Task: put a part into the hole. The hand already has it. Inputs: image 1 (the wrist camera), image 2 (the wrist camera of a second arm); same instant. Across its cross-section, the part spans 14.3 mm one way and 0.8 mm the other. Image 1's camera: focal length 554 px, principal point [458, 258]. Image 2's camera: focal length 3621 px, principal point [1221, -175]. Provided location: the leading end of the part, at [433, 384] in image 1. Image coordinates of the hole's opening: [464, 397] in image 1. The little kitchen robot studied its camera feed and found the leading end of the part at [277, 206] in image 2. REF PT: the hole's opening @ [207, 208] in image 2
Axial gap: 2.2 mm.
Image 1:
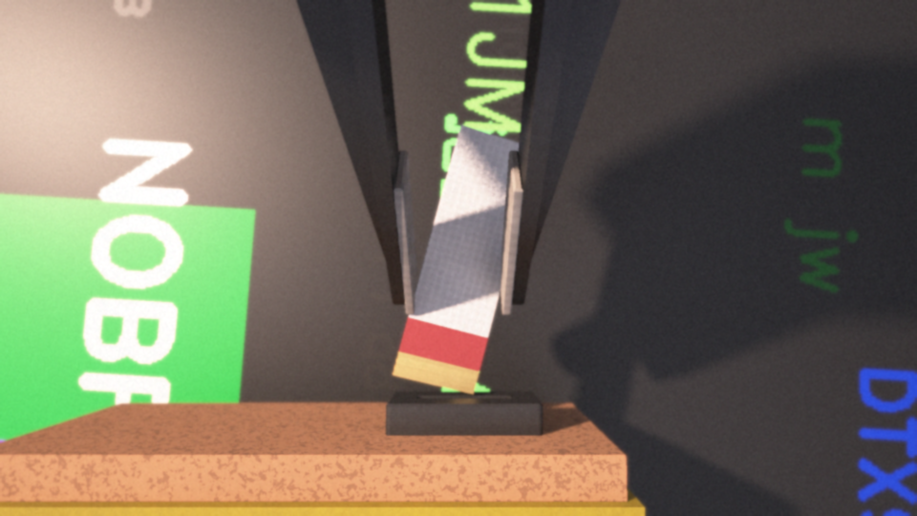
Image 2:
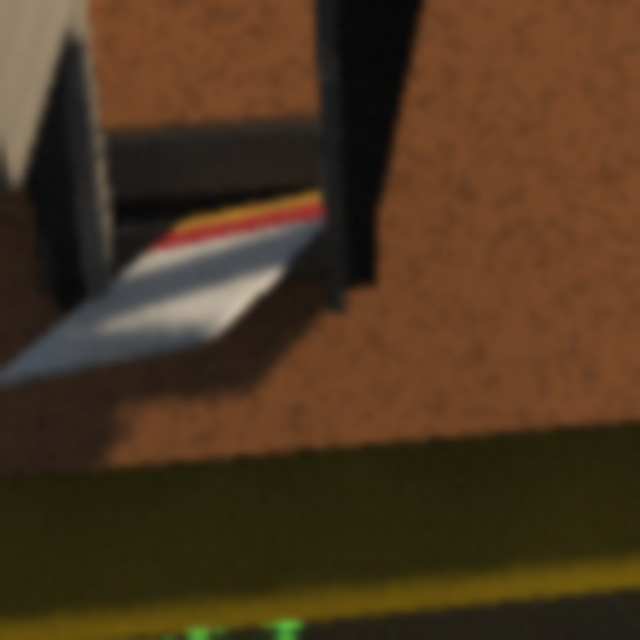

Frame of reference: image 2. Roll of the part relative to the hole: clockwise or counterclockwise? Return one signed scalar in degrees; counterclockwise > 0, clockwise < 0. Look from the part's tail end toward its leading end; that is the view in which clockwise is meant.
11

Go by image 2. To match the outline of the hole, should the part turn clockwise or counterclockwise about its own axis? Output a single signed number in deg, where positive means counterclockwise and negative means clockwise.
-11

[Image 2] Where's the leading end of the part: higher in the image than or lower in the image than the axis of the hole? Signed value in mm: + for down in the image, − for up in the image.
-0.3

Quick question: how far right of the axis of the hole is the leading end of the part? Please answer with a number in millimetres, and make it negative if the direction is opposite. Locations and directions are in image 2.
5.2

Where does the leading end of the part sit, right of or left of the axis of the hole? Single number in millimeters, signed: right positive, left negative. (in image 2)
5.2

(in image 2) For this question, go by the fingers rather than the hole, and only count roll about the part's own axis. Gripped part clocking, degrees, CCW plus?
+11°

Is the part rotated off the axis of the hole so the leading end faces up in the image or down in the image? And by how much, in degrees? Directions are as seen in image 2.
up, 1°

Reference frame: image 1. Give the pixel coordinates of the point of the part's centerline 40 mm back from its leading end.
[492, 161]

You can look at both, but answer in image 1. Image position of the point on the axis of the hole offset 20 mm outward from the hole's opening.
[463, 280]

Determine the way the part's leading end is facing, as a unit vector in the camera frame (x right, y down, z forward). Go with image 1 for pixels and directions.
[-0.26, 0.96, -0.08]

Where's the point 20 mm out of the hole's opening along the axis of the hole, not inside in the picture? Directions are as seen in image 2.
[204, 263]

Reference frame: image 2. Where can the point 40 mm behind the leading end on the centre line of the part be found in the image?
[119, 343]

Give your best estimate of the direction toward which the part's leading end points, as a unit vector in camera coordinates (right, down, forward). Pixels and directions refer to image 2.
[0.00, -0.12, 0.99]

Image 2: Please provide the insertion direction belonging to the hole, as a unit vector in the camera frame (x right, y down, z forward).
[-0.26, -0.10, 0.96]

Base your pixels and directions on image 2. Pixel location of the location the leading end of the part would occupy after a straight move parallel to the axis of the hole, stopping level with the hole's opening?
[277, 201]

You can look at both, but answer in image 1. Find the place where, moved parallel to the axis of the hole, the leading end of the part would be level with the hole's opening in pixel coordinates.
[433, 397]

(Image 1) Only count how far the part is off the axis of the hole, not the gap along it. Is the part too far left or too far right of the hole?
left

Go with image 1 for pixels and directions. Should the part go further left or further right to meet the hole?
right
